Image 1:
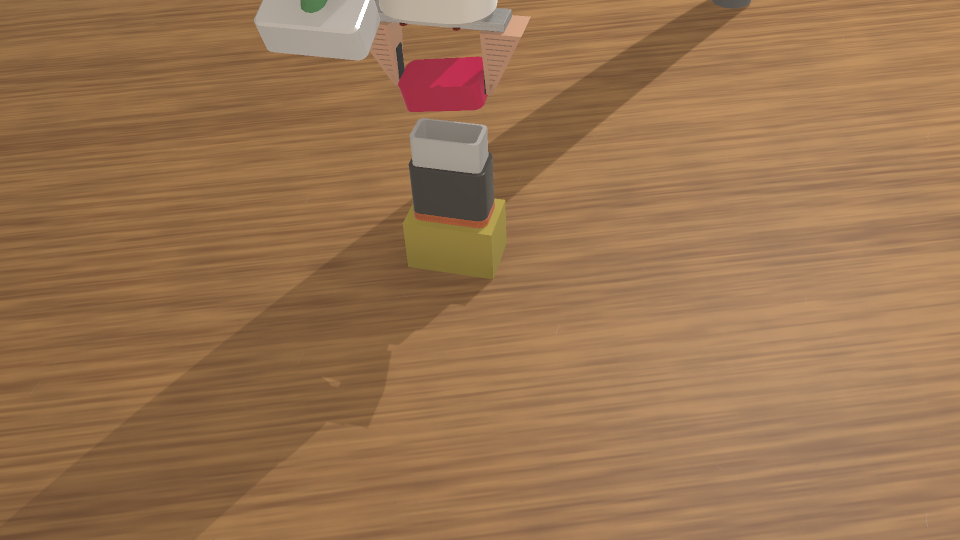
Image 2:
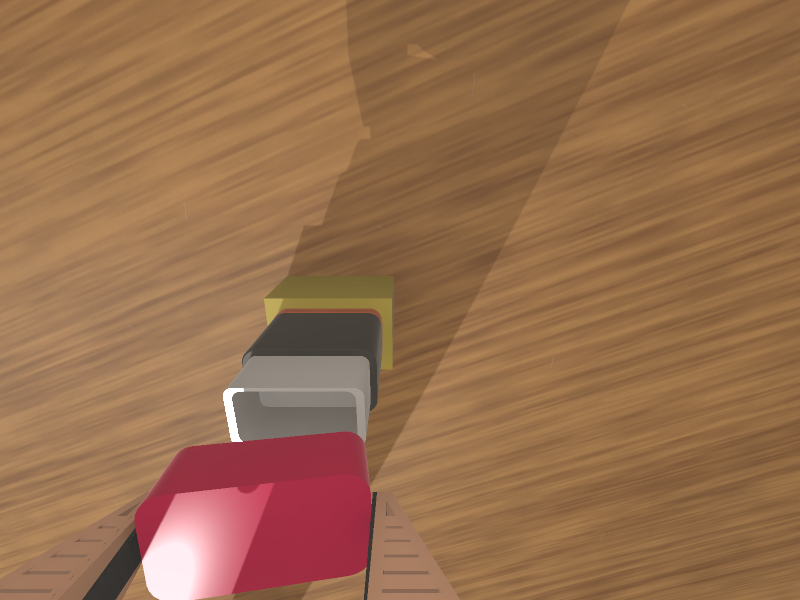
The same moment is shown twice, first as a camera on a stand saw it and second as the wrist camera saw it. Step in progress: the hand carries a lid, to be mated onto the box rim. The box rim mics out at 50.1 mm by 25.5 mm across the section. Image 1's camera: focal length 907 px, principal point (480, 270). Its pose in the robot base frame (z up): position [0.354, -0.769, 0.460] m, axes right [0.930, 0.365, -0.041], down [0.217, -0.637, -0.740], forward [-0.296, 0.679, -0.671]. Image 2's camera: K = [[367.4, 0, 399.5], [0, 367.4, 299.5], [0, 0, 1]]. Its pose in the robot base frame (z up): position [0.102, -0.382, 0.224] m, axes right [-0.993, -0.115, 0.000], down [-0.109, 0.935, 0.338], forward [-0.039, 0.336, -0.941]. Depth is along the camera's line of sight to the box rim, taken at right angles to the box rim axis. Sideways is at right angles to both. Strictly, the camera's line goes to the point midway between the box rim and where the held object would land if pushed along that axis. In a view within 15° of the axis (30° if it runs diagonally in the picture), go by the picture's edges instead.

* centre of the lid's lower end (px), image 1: (448, 96)
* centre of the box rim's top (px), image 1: (448, 131)
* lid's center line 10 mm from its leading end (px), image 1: (445, 84)
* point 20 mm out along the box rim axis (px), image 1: (446, 106)
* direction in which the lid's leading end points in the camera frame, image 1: [0.23, 0.66, 0.72]
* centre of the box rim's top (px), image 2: (296, 418)
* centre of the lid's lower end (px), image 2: (275, 483)
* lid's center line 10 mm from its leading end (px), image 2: (268, 508)
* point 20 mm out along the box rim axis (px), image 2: (279, 459)
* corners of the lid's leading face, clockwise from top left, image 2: (168, 447), (365, 428), (368, 515), (183, 539)
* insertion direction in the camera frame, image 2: [0.00, -0.34, 0.94]
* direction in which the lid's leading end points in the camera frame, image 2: [-0.16, -0.21, 0.97]
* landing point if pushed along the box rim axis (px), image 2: (296, 430)
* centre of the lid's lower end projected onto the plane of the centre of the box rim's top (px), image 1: (451, 127)

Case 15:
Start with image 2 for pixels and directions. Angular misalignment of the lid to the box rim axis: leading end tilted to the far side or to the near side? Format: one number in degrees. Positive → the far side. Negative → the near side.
11

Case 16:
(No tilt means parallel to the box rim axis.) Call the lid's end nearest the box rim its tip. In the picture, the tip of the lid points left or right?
left

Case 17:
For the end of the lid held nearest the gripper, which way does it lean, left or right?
right

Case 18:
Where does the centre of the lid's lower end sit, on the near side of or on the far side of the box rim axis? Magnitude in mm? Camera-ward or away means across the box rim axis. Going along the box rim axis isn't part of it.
5.0 mm to the far side

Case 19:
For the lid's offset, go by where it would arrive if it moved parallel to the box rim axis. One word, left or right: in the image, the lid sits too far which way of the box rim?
right
